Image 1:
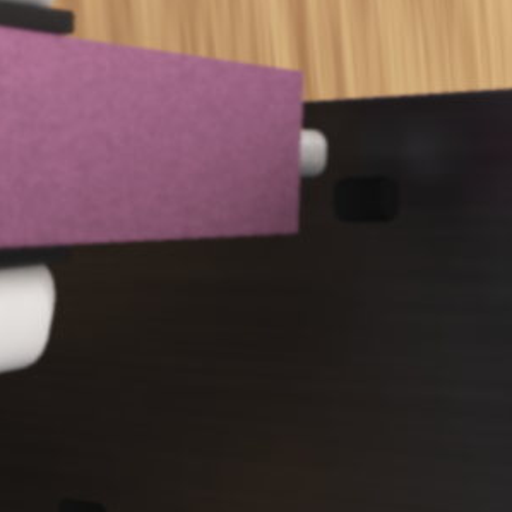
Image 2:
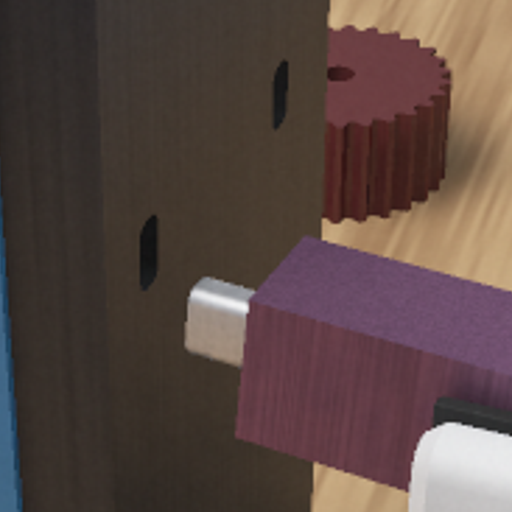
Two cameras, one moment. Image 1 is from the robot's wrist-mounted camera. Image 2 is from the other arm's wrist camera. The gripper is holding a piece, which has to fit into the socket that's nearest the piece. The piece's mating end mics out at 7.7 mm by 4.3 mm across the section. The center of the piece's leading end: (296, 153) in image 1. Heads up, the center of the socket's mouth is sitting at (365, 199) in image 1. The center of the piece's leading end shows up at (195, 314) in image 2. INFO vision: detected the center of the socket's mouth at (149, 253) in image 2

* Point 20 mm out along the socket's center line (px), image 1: (220, 209)
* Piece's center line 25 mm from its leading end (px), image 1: (59, 142)
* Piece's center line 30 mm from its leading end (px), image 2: (490, 401)
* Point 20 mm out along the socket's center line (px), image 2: (339, 292)
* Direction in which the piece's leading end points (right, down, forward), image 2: [-0.86, -0.29, 0.42]
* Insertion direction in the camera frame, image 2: [-0.87, -0.23, 0.43]
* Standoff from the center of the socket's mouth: 7.0 mm
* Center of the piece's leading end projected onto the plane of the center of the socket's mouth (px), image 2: (130, 299)
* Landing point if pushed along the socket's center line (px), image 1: (341, 153)
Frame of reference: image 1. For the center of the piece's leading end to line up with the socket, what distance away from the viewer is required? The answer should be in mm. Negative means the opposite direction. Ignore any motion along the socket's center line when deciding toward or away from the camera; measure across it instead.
-2.7
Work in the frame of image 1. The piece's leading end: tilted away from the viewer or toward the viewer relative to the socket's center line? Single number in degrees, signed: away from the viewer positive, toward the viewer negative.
-3
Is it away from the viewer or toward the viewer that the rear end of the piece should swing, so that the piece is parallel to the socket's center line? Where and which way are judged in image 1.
Toward
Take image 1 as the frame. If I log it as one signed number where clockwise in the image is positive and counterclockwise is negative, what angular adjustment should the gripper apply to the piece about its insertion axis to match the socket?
-3°
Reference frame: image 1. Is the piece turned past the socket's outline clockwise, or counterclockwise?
clockwise
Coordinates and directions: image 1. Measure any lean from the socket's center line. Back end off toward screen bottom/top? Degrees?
Toward screen top, 2°
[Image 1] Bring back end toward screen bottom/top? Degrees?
Toward screen bottom, 2°
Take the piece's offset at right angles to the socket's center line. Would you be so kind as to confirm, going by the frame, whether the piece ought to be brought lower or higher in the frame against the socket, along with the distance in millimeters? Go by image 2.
Higher, 5.0 mm
